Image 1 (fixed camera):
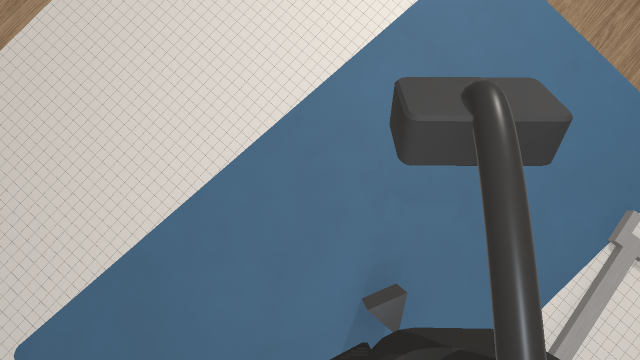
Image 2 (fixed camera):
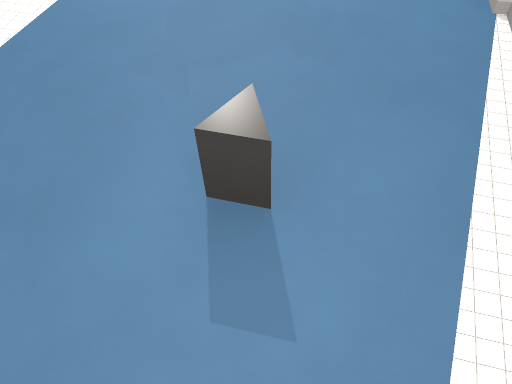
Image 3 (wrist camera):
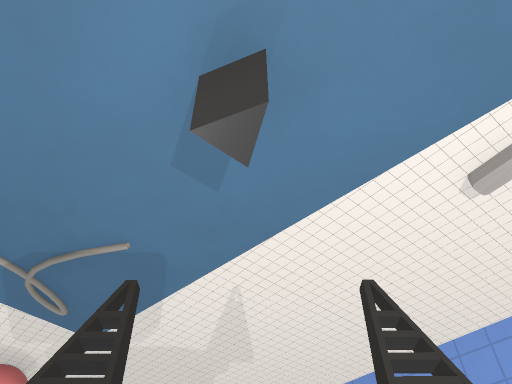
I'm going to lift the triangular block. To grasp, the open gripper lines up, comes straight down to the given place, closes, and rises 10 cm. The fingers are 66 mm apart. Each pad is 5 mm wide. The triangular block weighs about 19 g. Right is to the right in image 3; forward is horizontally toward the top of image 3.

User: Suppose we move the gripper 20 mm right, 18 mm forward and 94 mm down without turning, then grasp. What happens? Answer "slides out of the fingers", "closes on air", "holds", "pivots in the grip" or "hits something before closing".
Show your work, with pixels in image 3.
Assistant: Open fingertips: [218, 71] and [373, 72]
Their height above the table: 20 mm
Way in: clear.
The fingers overlap it by 25 mm from their tips.
They meet a corner or a slope.
That's too steep for friction to hold.
Answer: slides out of the fingers

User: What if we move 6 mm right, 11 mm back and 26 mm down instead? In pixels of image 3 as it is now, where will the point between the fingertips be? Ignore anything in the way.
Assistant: [266, 241]

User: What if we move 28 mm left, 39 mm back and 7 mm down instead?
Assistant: [176, 327]

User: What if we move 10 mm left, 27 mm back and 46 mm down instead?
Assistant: [226, 226]

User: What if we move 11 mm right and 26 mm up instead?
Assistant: [292, 373]

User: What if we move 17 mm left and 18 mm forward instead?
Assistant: [187, 246]
